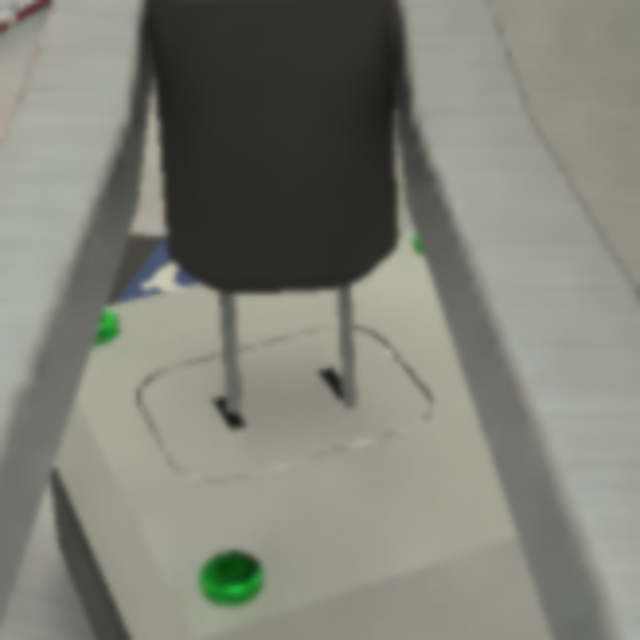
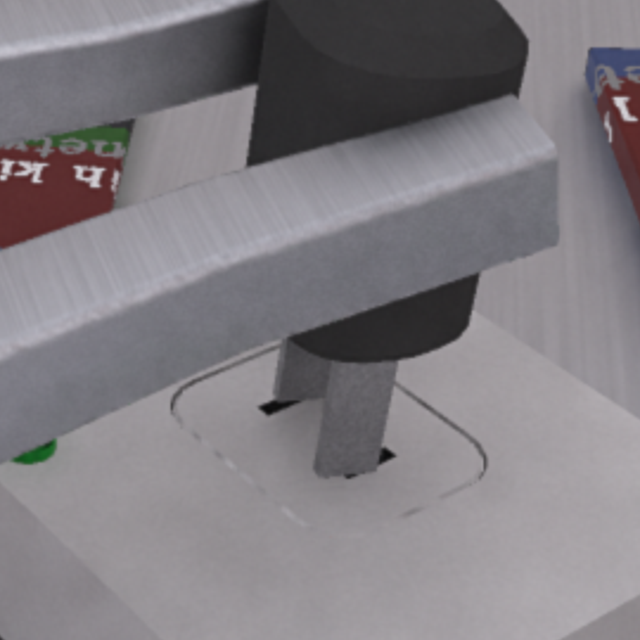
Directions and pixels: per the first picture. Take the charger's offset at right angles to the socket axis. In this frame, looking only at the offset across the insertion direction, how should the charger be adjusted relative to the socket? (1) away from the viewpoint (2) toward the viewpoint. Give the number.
1
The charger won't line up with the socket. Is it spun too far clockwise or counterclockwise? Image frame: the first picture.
It's spun 21° too far clockwise.
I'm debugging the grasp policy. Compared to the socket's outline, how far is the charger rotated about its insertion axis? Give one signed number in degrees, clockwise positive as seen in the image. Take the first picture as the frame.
21°
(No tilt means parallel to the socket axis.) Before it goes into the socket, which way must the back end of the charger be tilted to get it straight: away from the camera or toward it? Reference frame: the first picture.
The back end must be tilted 4° toward the camera.
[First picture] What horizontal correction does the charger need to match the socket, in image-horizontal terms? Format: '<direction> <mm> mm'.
left 1.0 mm
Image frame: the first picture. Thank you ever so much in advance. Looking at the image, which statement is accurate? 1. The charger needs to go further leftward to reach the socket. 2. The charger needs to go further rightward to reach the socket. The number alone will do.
1
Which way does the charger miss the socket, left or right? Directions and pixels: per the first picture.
right
